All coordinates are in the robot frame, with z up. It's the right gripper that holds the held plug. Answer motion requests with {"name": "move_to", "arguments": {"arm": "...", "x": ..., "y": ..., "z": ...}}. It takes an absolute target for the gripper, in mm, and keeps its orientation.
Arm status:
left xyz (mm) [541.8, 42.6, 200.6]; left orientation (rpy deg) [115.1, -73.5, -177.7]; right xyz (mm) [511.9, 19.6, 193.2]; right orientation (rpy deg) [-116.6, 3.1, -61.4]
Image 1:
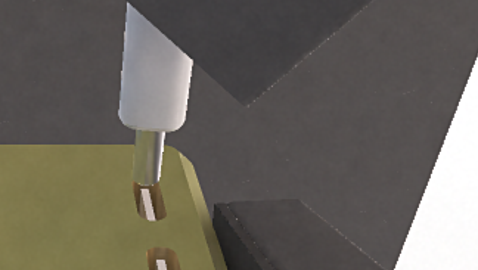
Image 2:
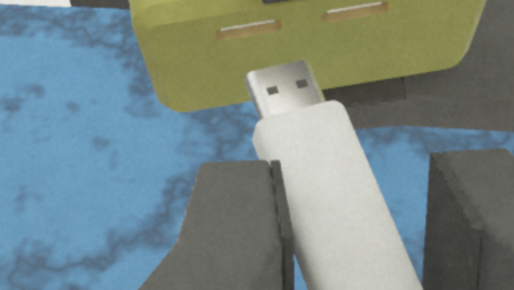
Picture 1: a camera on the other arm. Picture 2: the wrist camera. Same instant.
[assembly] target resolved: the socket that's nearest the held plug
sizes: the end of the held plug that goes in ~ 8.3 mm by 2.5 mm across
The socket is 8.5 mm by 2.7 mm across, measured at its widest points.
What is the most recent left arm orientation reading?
[115.1, -73.5, -177.7]
